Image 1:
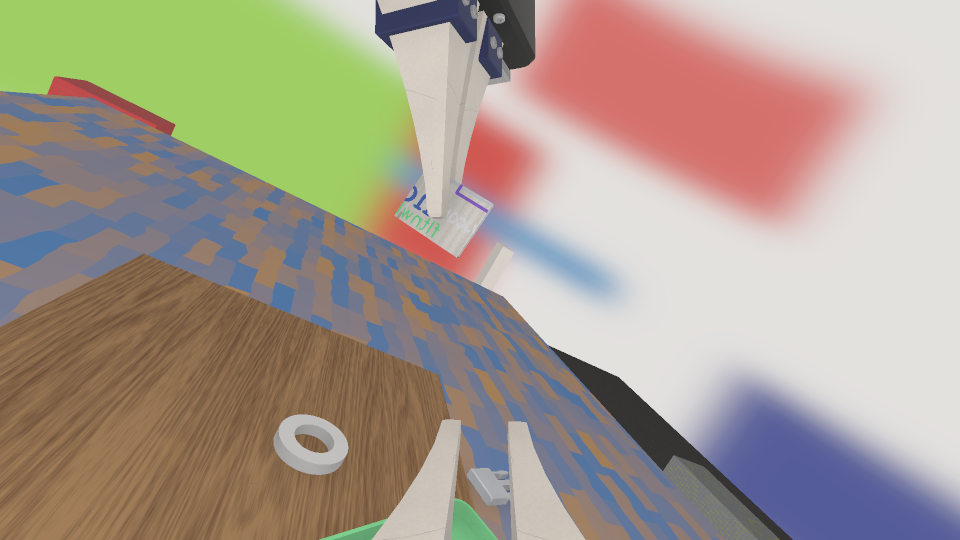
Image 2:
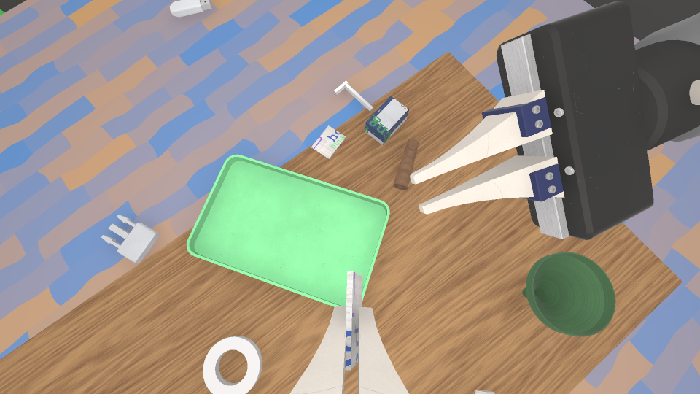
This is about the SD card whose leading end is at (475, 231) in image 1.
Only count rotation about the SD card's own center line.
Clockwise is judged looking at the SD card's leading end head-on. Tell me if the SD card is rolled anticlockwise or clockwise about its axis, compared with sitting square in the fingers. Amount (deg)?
clockwise, 9.4°

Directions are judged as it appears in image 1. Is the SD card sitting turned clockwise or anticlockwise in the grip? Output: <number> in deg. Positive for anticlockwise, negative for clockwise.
-9.4

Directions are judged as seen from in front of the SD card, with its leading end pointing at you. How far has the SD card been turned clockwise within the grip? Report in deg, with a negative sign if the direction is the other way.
9.4

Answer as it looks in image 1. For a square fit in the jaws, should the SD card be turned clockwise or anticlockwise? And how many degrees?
anticlockwise, 9.4°
